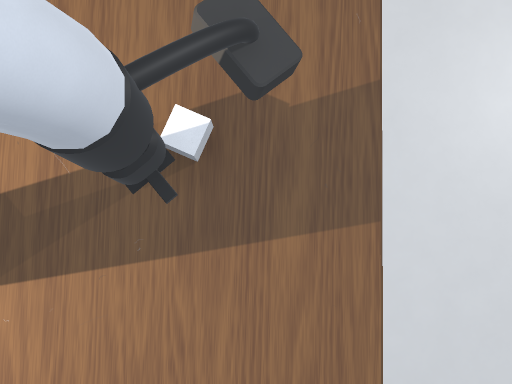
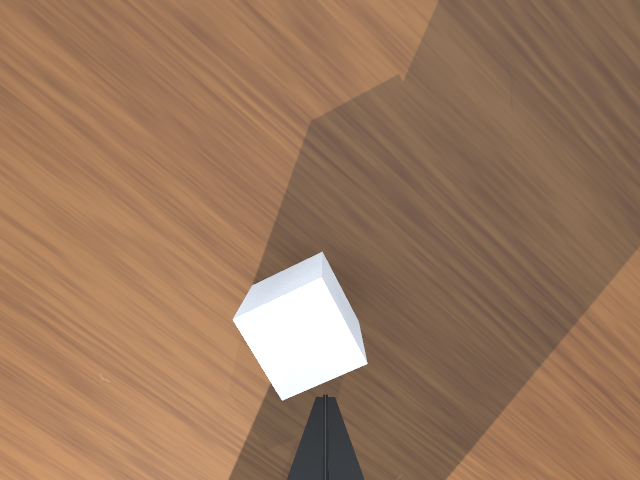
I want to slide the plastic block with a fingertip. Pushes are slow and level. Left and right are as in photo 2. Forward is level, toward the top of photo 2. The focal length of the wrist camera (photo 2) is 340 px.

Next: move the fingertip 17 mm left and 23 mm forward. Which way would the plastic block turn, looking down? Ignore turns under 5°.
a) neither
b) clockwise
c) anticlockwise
b

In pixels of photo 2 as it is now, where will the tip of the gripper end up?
(277, 352)
